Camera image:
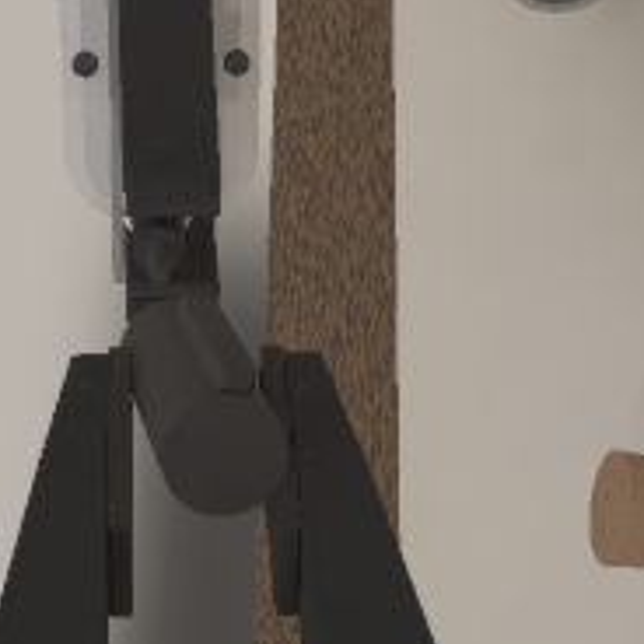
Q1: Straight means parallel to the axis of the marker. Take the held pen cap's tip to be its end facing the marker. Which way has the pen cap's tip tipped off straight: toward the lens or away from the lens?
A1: Away from the lens, by 9°.
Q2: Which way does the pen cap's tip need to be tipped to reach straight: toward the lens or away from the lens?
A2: Toward the lens, by 9°.
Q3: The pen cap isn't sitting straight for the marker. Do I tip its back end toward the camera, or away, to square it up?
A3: Away
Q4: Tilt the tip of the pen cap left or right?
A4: Right
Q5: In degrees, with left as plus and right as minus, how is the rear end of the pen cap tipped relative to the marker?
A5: -8°
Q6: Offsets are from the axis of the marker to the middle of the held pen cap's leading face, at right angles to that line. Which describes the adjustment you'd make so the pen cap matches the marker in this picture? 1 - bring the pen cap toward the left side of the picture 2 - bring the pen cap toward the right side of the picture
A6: 1
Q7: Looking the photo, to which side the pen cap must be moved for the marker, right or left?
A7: Left
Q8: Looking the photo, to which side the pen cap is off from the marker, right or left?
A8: Right
